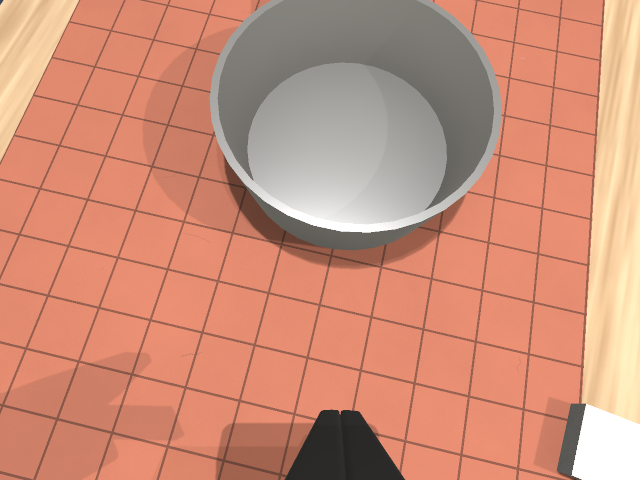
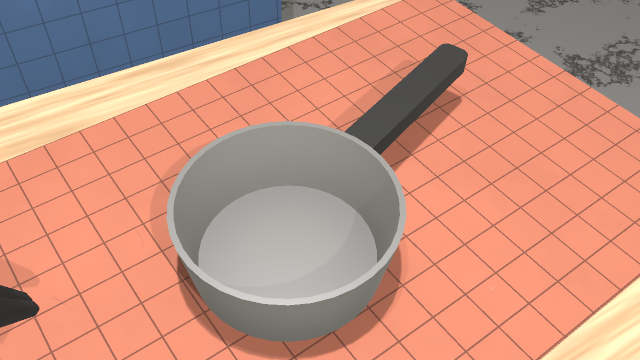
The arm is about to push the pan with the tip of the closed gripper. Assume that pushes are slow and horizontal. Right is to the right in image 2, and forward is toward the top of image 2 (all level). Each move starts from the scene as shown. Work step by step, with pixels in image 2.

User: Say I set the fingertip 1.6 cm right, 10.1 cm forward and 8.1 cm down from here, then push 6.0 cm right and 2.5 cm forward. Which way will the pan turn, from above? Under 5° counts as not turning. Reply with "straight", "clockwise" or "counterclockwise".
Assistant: Center of mass: [298, 226]
Path: [154, 227] to [258, 197]
Looking along the push, its line passes 3.3 cm left of the center of mass.
Pushing on the left turns it clockwise.
Answer: clockwise

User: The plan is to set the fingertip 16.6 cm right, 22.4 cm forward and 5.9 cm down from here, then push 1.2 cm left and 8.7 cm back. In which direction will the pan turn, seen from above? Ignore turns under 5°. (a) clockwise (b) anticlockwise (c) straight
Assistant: Center of mass: [298, 226]
Path: [392, 75] to [384, 162]
Looking along the push, its line passes 4.7 cm left of the center of mass.
Pushing on the left turns it clockwise.
Answer: a
